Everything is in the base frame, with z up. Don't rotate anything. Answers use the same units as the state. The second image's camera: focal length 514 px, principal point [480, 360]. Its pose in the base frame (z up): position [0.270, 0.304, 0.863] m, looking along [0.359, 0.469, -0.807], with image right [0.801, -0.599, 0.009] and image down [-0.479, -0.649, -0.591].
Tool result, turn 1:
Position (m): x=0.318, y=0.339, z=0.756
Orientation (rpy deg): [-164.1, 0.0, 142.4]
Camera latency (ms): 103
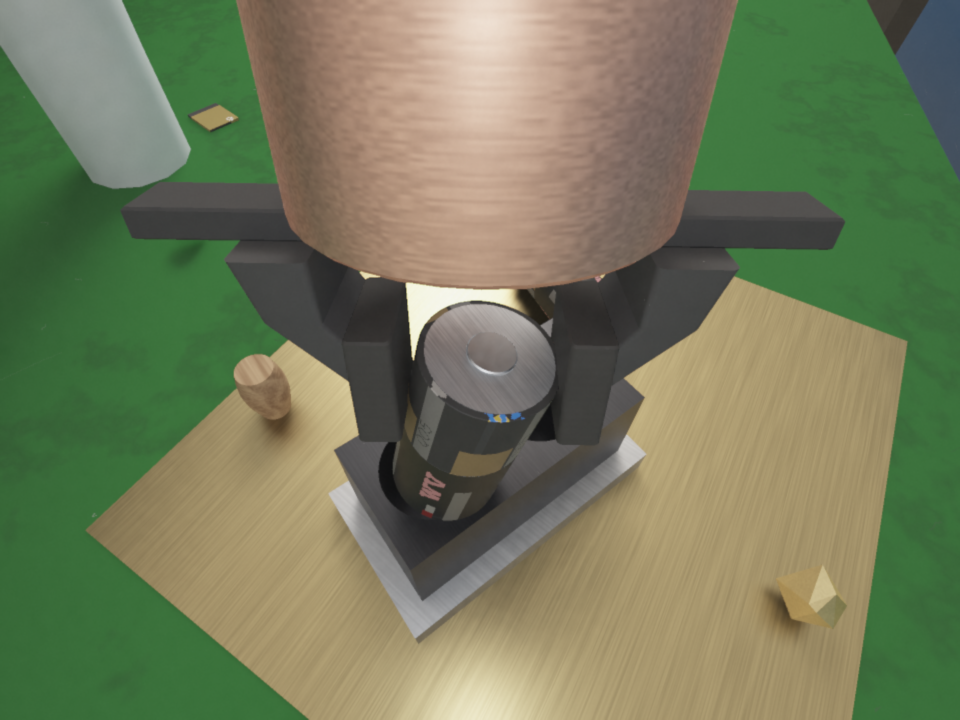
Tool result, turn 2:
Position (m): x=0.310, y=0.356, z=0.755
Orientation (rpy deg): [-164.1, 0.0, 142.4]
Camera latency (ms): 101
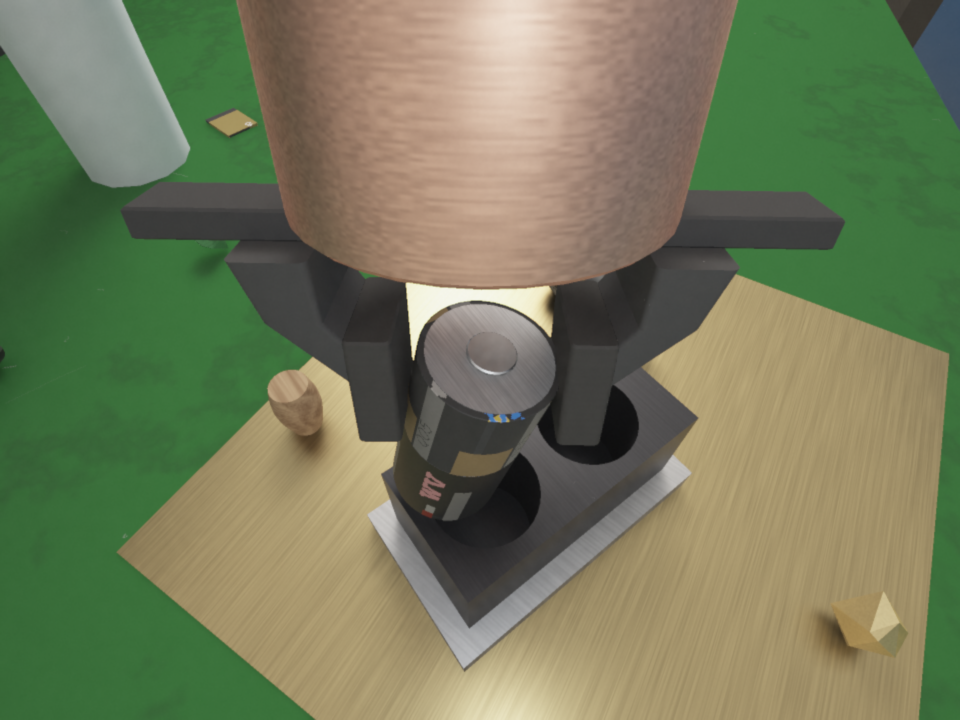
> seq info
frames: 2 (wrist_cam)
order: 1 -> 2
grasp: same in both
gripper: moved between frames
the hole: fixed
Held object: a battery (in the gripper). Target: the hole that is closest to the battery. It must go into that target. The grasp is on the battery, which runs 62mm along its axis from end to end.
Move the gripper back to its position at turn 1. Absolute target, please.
x=0.318, y=0.339, z=0.756
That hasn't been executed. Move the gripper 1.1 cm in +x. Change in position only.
x=0.011, y=0.000, z=0.000
